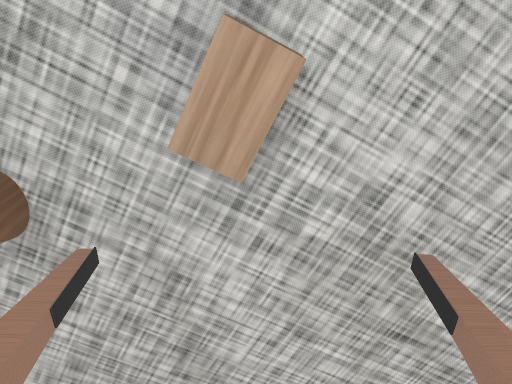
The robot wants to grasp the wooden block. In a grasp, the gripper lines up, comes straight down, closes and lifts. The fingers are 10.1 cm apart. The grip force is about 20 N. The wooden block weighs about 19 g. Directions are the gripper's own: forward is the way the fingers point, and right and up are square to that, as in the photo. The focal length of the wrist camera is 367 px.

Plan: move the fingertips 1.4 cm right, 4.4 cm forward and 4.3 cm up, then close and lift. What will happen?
It's held firmly, and lifts cleanly.

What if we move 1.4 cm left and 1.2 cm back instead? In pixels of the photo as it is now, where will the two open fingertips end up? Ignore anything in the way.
(34, 279) and (381, 285)
